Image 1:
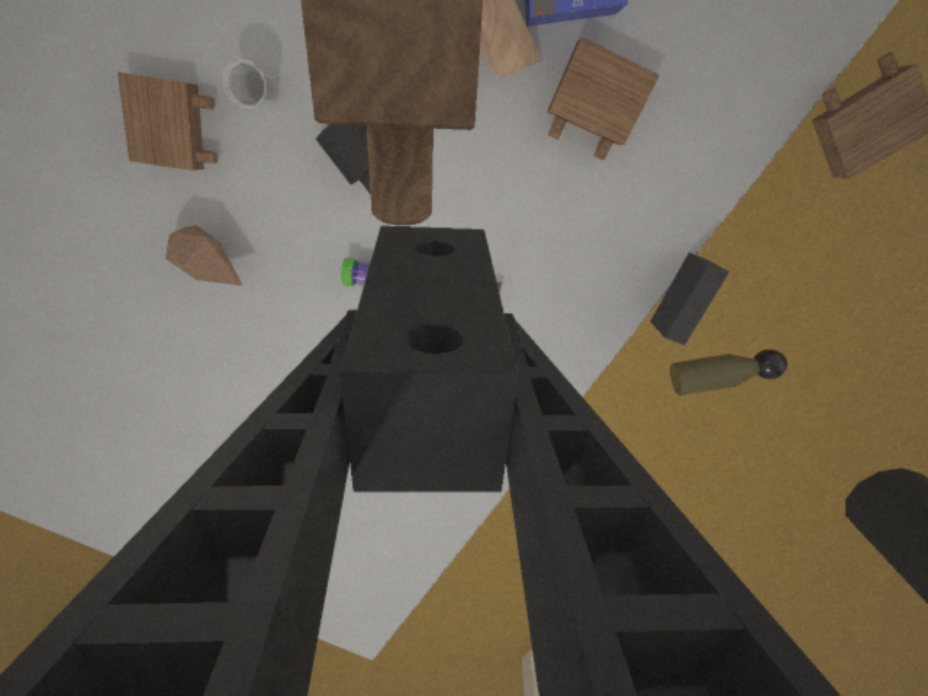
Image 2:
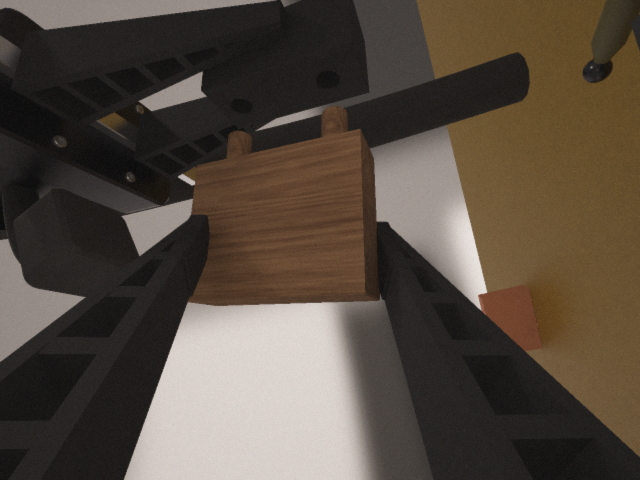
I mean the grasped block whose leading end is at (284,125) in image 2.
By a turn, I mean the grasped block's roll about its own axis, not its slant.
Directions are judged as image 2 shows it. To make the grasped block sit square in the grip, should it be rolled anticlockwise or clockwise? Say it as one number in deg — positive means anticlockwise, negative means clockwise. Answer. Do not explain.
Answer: -27
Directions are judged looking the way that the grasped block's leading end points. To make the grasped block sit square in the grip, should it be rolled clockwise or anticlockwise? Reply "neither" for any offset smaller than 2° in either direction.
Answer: clockwise
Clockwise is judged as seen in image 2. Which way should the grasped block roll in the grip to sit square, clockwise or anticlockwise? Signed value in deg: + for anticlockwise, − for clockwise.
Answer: -27
